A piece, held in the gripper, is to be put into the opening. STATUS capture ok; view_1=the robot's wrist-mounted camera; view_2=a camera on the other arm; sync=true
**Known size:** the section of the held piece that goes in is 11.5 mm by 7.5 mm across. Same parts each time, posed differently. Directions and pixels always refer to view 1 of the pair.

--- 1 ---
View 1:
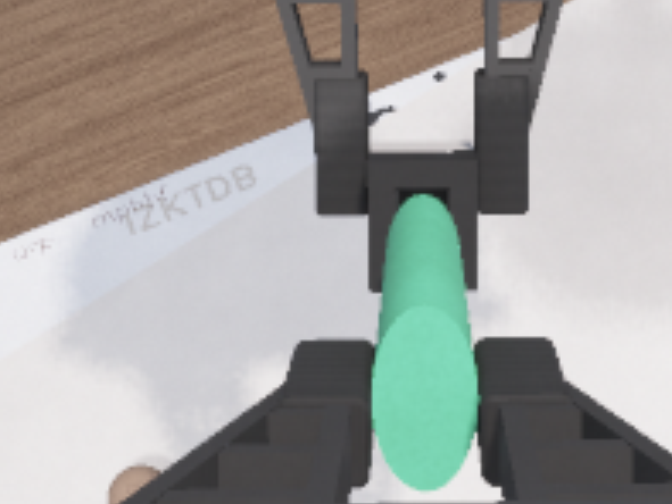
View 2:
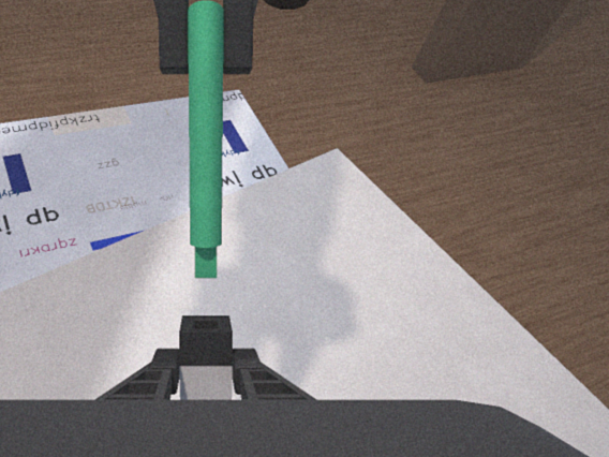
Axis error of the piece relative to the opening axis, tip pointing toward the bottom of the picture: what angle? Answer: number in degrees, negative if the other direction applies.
0

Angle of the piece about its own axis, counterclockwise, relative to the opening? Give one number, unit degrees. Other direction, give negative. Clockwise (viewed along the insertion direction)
0

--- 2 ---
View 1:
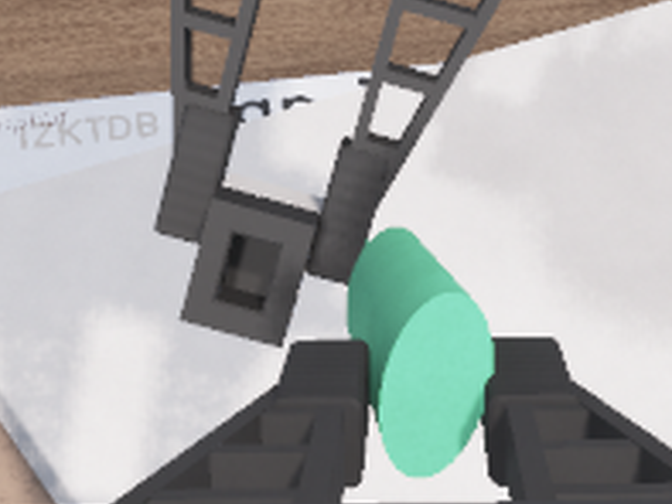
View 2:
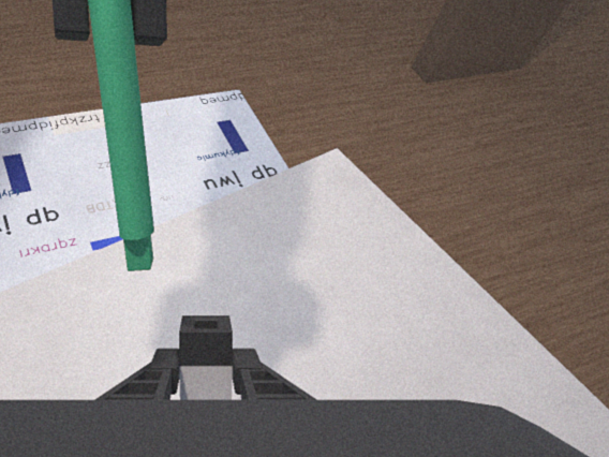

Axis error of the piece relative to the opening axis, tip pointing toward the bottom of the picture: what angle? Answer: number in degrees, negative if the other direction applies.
6

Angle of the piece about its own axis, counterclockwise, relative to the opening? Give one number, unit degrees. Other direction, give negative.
1

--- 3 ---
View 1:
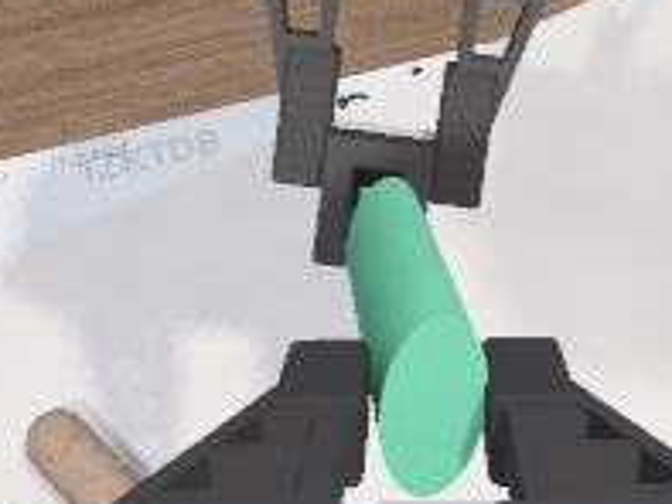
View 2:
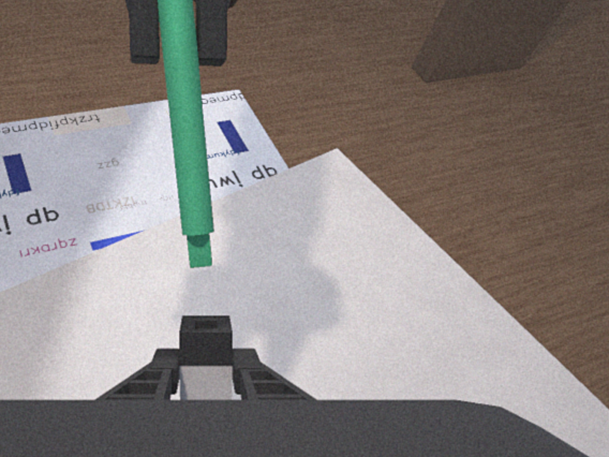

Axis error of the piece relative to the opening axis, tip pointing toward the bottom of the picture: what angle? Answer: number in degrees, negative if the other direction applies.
-3

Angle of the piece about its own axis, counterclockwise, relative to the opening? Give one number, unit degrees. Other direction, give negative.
-1

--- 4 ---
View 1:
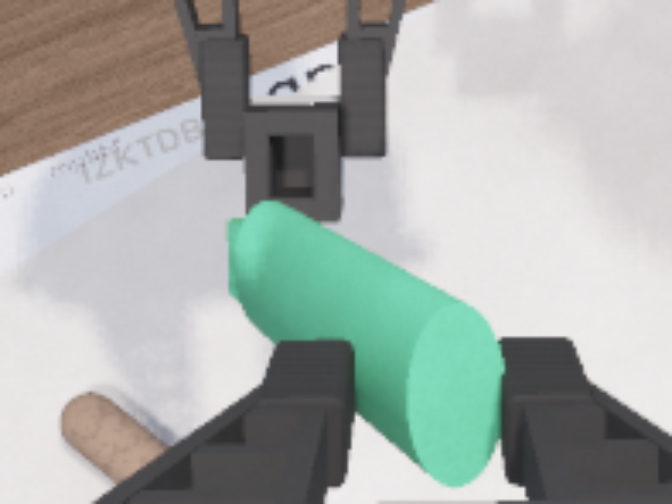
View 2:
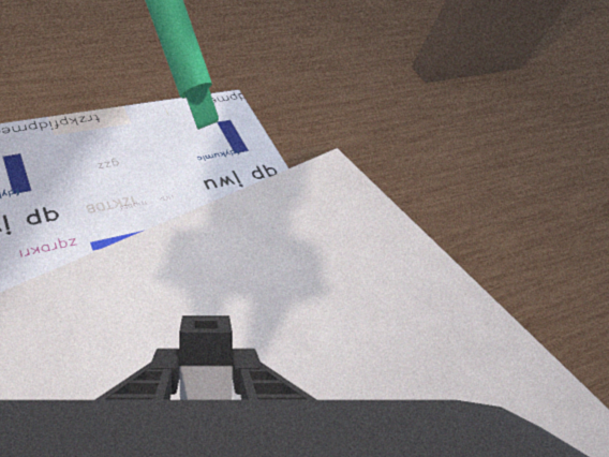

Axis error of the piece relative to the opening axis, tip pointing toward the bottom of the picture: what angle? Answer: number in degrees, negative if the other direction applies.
2

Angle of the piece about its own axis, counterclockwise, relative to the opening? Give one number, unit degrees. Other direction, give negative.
0

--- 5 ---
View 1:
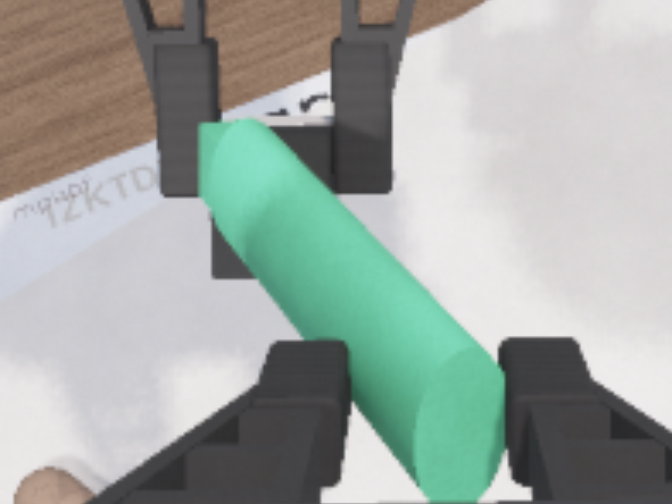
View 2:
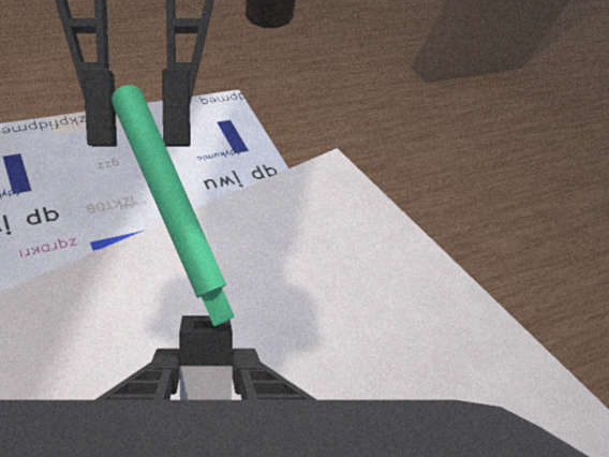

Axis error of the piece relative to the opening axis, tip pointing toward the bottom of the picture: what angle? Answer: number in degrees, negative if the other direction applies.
-13

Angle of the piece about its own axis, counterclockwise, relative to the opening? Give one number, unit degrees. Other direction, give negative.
0
